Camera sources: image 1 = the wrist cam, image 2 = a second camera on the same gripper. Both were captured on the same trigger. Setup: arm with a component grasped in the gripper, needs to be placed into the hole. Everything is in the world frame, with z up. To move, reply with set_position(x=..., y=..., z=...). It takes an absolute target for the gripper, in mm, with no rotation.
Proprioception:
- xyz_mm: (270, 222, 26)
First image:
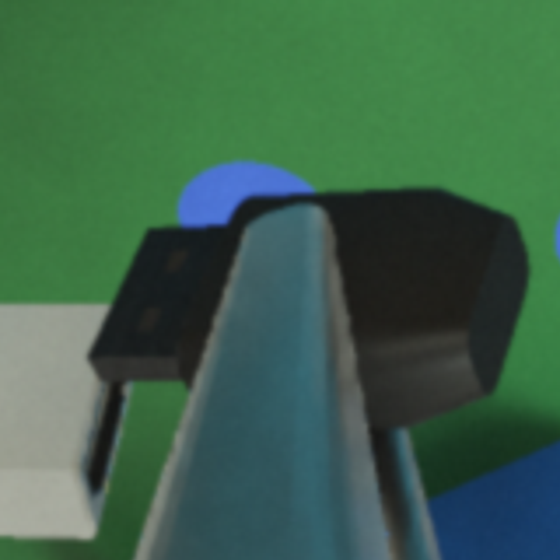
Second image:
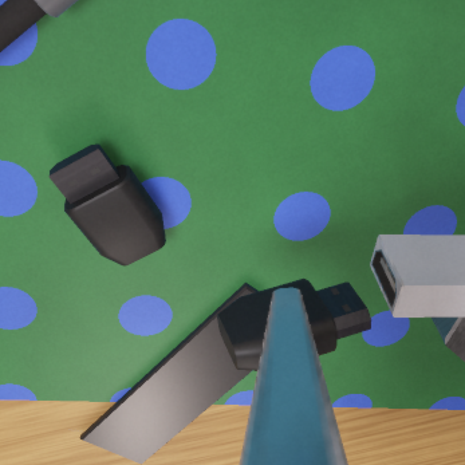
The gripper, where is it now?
(270, 222, 26)
